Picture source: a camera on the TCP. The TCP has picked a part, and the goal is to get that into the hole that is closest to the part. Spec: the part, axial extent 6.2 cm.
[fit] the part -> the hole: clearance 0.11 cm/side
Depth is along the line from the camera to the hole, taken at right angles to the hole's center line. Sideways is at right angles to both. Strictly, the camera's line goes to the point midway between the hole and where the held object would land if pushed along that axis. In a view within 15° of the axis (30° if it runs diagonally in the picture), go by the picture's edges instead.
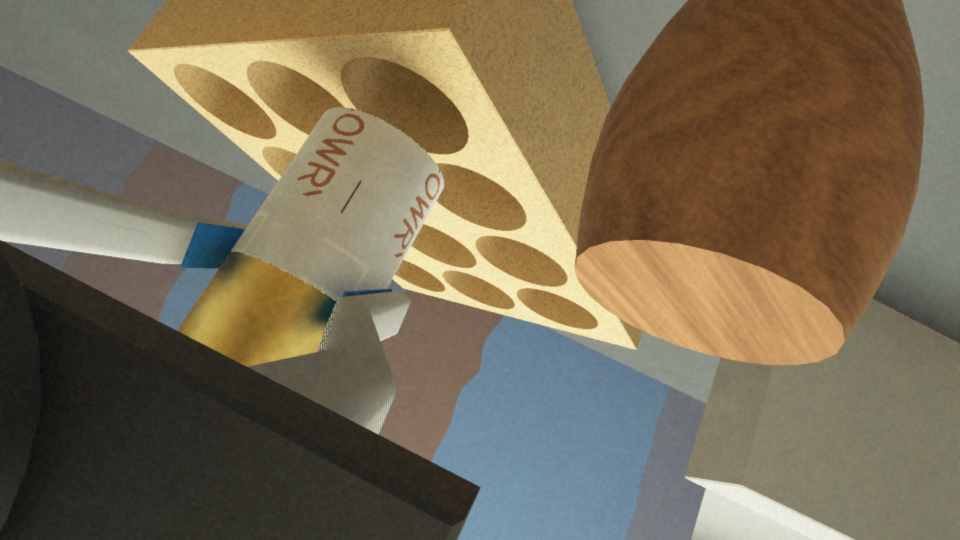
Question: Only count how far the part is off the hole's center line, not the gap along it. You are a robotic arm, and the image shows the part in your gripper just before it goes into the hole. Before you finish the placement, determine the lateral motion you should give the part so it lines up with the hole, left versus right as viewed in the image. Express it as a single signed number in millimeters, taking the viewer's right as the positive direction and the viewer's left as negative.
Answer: -0.9 mm
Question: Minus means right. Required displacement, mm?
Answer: 0.9 mm
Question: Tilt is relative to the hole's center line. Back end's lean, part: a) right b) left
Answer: b
